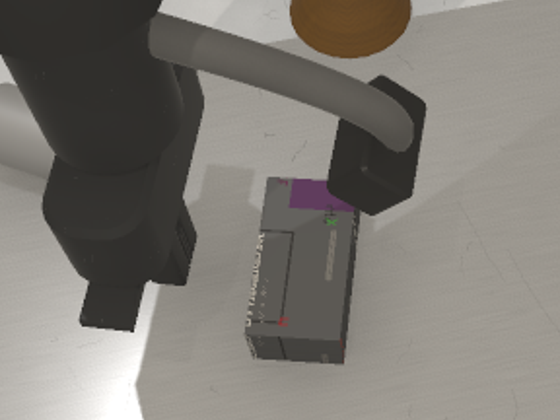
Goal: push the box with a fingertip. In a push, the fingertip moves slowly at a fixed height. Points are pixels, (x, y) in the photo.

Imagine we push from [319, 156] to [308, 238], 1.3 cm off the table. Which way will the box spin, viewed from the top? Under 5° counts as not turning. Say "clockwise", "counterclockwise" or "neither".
neither
